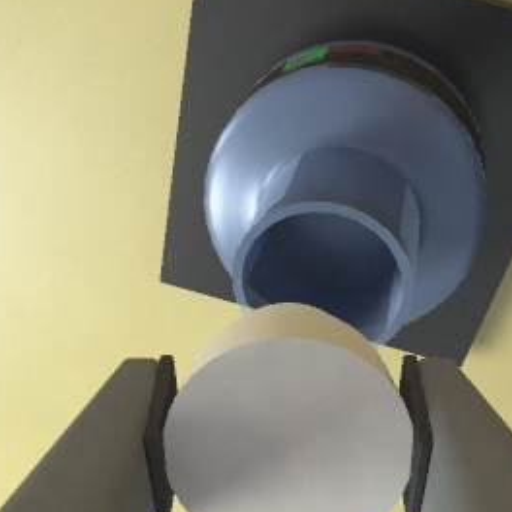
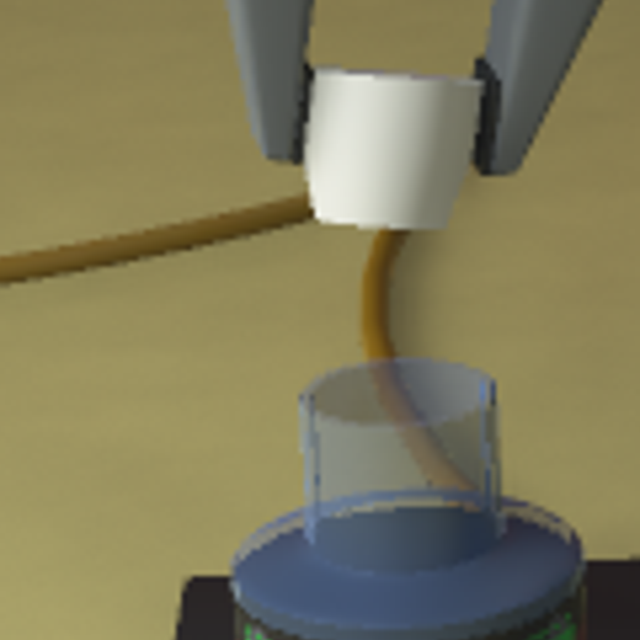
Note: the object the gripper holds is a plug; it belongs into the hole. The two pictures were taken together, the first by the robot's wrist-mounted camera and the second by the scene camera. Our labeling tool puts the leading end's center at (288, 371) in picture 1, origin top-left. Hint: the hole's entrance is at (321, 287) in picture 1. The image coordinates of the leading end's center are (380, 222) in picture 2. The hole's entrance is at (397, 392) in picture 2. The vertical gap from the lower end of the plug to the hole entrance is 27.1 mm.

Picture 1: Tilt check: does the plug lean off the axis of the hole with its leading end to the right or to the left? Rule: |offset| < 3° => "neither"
Left
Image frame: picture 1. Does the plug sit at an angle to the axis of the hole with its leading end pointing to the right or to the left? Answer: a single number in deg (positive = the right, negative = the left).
-6.8
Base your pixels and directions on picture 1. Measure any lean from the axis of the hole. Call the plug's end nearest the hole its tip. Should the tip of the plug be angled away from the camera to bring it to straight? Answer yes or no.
no
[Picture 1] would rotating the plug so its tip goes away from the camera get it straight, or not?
no
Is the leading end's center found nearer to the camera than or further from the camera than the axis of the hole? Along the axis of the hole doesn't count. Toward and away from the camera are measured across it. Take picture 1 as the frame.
Nearer
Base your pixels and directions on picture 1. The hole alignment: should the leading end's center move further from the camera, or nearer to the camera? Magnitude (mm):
Further, 2.1 mm
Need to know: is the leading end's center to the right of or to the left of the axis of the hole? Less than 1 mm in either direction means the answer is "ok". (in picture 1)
Left
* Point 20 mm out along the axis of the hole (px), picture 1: (301, 356)
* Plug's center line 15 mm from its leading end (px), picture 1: (288, 422)
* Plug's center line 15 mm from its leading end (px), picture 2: (387, 125)
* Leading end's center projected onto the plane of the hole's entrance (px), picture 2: (390, 388)
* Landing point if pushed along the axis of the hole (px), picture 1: (316, 275)
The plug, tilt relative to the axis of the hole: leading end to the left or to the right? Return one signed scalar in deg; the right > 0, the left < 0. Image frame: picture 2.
-7.5
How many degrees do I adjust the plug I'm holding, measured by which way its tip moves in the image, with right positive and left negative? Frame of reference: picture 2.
7.5°
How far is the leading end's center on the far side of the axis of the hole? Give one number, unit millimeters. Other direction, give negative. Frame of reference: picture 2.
2.1
